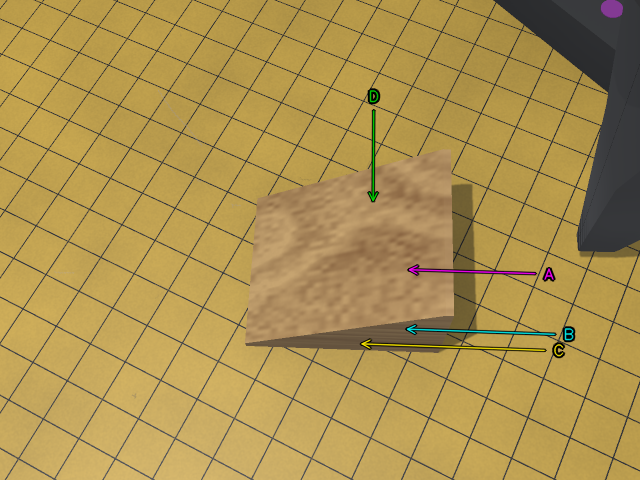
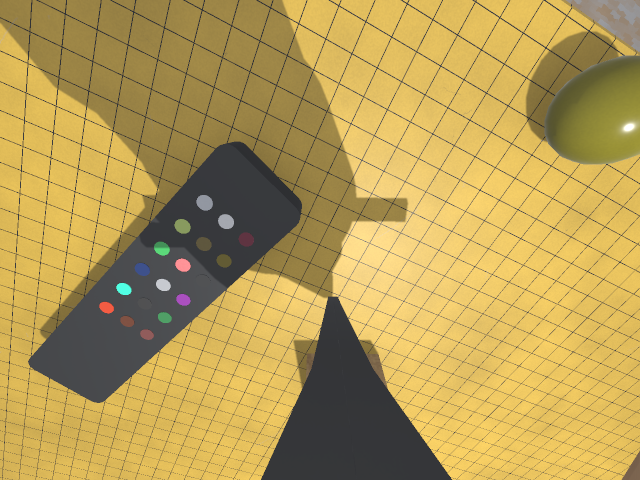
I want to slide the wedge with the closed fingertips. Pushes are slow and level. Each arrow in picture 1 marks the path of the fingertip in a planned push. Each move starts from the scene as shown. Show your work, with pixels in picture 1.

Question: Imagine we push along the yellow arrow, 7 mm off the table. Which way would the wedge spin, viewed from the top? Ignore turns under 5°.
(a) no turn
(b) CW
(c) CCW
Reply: Center of mass: (371, 260)
Path: (544, 350) to (362, 343)
Looking along the push, its line passes 23 mm left of the center of mass.
Pushing on the left turns it clockwise.
Answer: b

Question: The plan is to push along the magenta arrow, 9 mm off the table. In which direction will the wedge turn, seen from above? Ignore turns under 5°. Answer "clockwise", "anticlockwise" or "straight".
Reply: Center of mass: (371, 260)
Path: (535, 273) to (409, 269)
Looking along the push, its line passes 1 mm left of the center of mass.
That leaves almost no lever to turn it.
Answer: straight
